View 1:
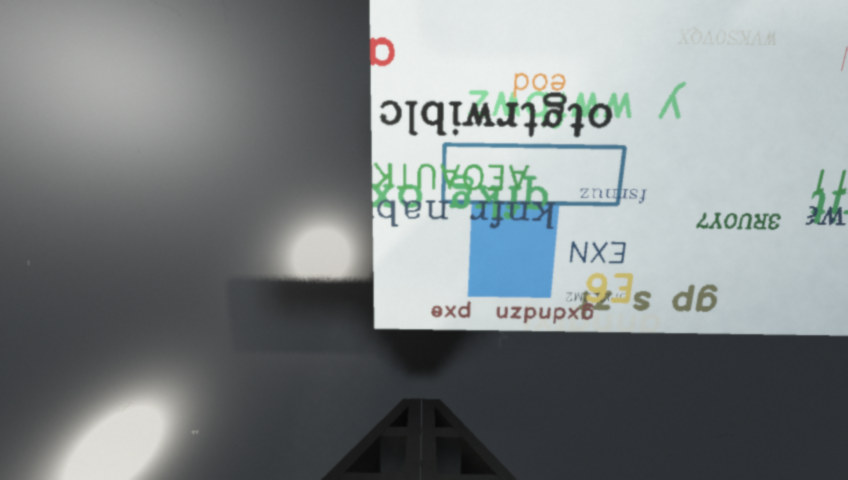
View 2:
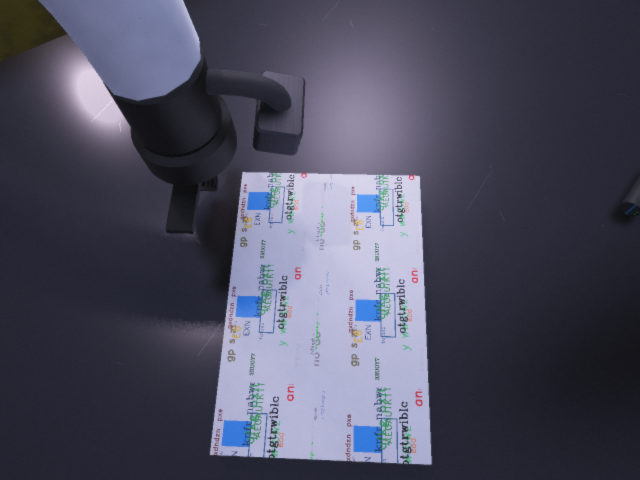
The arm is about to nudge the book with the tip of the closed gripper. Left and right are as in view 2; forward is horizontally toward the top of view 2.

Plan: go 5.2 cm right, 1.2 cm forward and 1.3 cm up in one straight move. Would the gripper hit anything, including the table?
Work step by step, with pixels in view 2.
Path of the gripper's tip: (210, 186) to (272, 164)
Height above the table: 1.5 cm to 2.8 cm
After 2.2 cm, a finger hits the book at (242, 173).
Answer: Yes.
